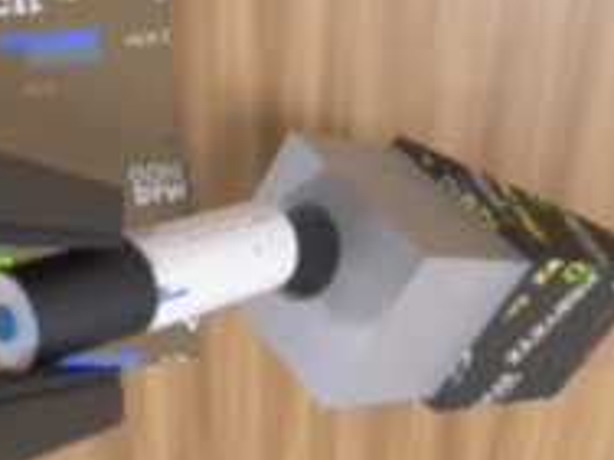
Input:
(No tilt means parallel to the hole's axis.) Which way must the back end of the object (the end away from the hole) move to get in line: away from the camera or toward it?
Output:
Away from the camera
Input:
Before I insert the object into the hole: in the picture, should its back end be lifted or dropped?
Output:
Lifted
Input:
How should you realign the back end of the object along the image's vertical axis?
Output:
Tilt it up
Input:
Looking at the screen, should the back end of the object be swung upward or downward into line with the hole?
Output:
upward
